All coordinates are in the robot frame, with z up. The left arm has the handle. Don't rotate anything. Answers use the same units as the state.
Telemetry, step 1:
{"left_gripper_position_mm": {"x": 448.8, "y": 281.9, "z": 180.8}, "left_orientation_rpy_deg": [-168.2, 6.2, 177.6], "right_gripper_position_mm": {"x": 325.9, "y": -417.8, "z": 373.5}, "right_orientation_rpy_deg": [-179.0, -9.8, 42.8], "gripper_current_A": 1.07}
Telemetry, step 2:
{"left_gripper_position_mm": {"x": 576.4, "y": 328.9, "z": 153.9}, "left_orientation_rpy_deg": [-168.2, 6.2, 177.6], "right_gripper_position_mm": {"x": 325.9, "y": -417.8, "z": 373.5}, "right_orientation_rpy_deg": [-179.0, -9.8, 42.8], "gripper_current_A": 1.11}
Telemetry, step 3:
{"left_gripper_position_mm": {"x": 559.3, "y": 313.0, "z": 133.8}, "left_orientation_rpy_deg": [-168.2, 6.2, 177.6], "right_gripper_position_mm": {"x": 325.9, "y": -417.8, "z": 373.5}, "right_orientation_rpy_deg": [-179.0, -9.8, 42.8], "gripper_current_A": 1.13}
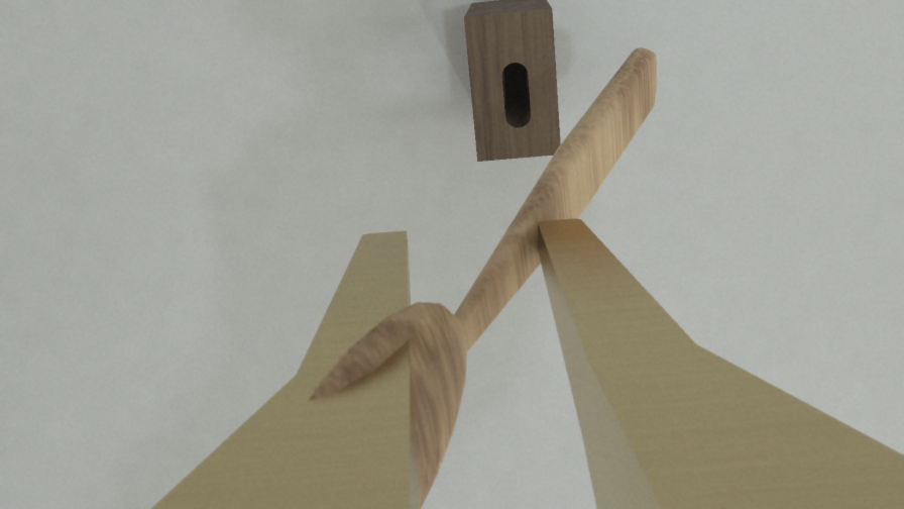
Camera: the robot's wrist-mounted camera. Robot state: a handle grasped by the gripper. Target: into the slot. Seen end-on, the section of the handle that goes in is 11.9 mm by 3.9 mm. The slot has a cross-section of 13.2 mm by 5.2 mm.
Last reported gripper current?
1.13 A
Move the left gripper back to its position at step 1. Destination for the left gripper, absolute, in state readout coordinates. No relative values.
{"x": 448.8, "y": 281.9, "z": 180.8}
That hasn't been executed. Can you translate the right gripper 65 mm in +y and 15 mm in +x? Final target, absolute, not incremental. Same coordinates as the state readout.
{"x": 340.9, "y": -352.8, "z": 373.5}
